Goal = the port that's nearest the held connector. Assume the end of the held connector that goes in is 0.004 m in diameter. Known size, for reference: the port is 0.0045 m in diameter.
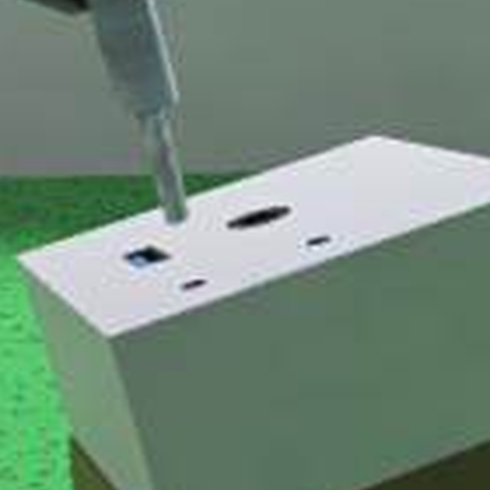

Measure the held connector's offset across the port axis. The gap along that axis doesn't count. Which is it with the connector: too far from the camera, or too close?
Too close to the camera, 6 mm.
